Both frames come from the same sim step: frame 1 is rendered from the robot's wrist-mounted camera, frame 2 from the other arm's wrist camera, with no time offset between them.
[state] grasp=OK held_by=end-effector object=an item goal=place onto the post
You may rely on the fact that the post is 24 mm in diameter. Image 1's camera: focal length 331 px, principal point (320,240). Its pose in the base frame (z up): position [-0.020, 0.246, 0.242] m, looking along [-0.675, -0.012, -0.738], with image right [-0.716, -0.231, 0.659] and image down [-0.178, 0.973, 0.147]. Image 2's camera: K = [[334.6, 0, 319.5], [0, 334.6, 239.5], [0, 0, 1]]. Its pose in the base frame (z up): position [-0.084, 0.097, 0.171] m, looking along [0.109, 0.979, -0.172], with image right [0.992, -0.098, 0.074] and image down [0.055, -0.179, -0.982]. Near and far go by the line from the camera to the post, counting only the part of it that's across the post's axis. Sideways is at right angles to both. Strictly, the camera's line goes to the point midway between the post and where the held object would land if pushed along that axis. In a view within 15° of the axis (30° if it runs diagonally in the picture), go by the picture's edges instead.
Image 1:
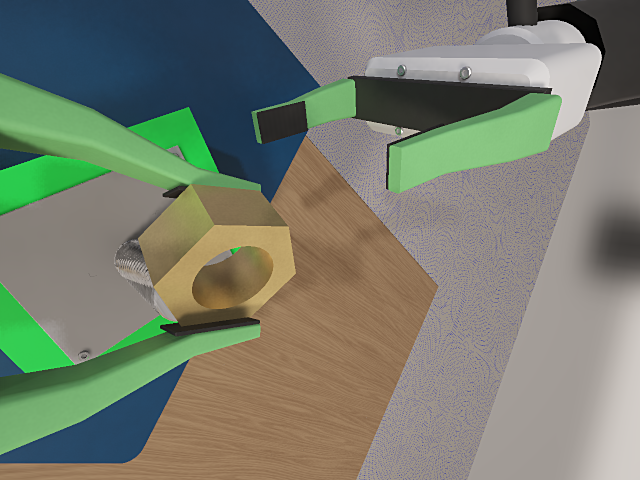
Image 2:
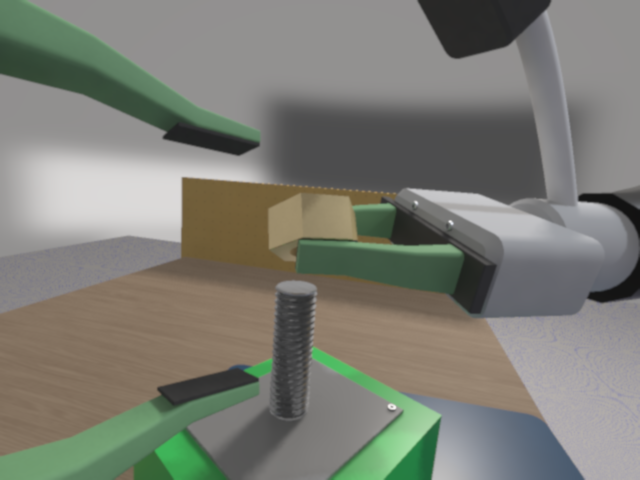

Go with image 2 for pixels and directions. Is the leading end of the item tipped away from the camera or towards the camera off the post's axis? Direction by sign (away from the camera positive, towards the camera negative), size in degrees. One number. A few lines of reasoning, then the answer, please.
If it were straight, the item would be seen about 78° from end-on
It's seen about 106° from end-on
Its back end leans 106 - 78 = 28° away from the camera, so its leading end points towards the camera
Answer: -28

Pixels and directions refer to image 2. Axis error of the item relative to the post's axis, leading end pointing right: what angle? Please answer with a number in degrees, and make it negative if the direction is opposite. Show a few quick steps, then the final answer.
Leading end at (315,251)
20 mm back along its center line: (313,212)
If it were straight, that would be at (318,209)
The difference has a component of 4.7 px left
At about 2.09 px/mm, that's 4.7 / 2.09 = 2.2 mm
Its back end leans asin(2.2 / 20) = 6° that way, so its leading end points right
Answer: 6

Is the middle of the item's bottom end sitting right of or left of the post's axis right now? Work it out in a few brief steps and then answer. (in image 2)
Leading end at (315,251), post at (296,286)
Gap along the axis ≈ 26.3 mm
Pushed straight on, it lands at (311,303)
Its miss has a component of 16.3 px right
Scale that way ≈ 1.91 px/mm
Offset = 16.3 / 1.91 = 8.5 mm
Answer: right

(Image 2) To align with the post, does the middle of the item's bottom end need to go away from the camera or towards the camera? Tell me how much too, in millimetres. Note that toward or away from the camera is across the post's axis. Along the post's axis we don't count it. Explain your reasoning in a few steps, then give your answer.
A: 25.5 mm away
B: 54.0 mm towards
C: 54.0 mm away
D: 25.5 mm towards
Image 2: leading end at (315,251), post at (296,286)
Image 1: leading end at (212,237), post at (185,294)
Let g be the gap along the axis, d the offset away from image 2's camera, and s the offset to the right in image 2
s ≈ 8.6 mm
In image 2 it looks 17.0 mm out along the axis: 0.95 g + 0.31 d - 0.01 s = 17.0
In image 1 it looks -19.2 mm across the axis (down is positive): 0.9 d + 0.44 s = -19.2
Solving: g = 26.3 mm, d = -25.5 mm
Answer: A
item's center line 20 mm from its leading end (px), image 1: (234,278)
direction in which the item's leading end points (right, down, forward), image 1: [-0.52, -0.61, 0.60]
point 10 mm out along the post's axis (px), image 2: (297,269)
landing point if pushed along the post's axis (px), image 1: (184,227)

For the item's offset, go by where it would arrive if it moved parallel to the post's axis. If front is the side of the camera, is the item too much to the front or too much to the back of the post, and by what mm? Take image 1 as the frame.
Too much to the front, 15.4 mm.

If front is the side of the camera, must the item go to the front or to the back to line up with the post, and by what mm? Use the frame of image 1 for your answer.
To the back, 15.4 mm.
